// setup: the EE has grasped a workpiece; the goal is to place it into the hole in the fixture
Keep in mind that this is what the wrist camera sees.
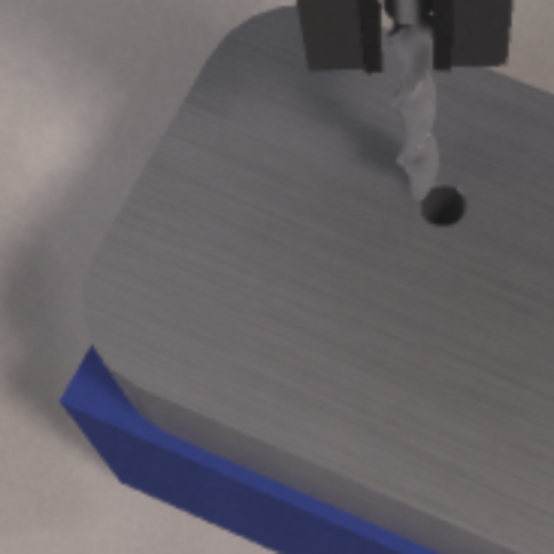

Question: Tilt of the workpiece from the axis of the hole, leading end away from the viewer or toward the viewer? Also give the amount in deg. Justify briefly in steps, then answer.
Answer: Leading end at [418, 183]
30 mm back along its center line: [409, 35]
If it were straight, that would be at [406, 47]
The difference has a component of 11.8 px away from the viewer
At about 9.1 px/mm, that's 11.8 / 9.1 = 1.3 mm
Its back end leans asin(1.3 / 30) = 2° that way, so its leading end points toward the viewer
So: toward, 2°
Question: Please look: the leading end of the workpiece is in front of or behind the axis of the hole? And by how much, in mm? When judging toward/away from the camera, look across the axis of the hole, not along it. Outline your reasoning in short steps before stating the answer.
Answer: Leading end at [418, 183], hole at [442, 204]
Gap along the axis ≈ 0.3 mm
Pushed straight in, it lands at [418, 184]
Its miss has a component of 21.7 px away from the viewer
Scale that way ≈ 8.04 px/mm
Offset = 21.7 / 8.04 = 2.7 mm
So: behind, 2.7 mm
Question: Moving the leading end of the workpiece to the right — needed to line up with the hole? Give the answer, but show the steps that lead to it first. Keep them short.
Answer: Leading end at [418, 183], hole at [442, 204]
Gap along the axis ≈ 0.3 mm
Pushed straight in, it lands at [418, 184]
Its miss has a component of 22.7 px to the left
Scale that way ≈ 8.87 px/mm
Offset = 22.7 / 8.87 = 2.6 mm
So: yes
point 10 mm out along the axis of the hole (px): [440, 164]
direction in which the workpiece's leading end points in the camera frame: [-0.02, 0.39, 0.92]
